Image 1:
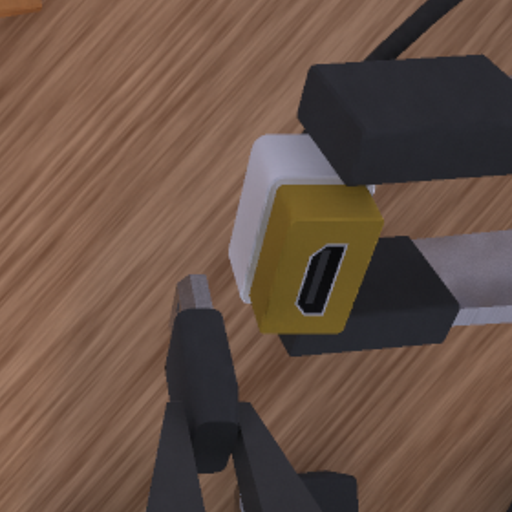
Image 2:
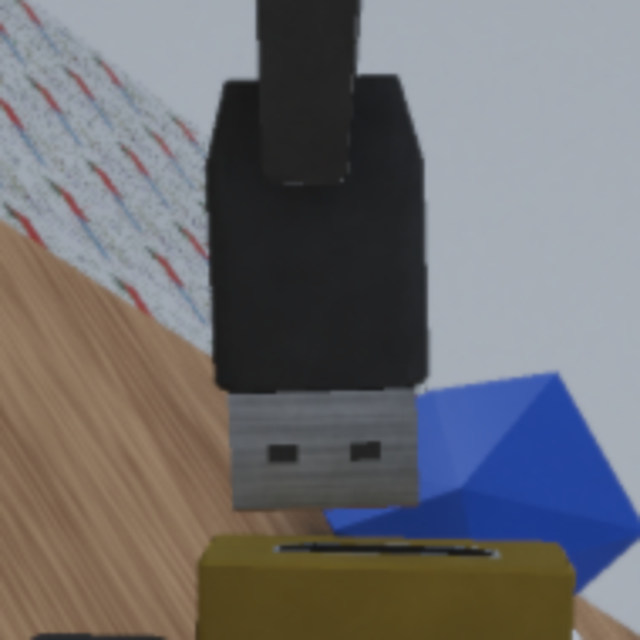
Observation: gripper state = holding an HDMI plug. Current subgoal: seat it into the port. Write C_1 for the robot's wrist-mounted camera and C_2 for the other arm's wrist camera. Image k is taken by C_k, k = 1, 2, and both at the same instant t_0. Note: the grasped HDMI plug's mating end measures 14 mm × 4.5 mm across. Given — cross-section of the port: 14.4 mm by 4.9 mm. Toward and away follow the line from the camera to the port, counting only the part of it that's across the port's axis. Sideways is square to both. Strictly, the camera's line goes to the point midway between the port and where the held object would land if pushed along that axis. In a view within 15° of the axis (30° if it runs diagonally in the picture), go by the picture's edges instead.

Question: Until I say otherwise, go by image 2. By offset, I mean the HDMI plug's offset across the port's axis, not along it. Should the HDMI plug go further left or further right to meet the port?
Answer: right
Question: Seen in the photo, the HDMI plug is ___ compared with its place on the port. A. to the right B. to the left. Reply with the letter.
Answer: B
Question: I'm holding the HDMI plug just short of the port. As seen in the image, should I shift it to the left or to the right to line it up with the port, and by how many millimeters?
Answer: To the right, 4.3 mm
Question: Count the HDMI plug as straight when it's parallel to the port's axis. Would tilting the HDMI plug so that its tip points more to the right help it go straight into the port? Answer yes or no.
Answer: no
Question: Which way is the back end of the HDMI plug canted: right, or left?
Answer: It's canted left.
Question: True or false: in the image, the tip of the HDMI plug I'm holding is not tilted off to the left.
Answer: True
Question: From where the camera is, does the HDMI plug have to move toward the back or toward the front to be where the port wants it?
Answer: front
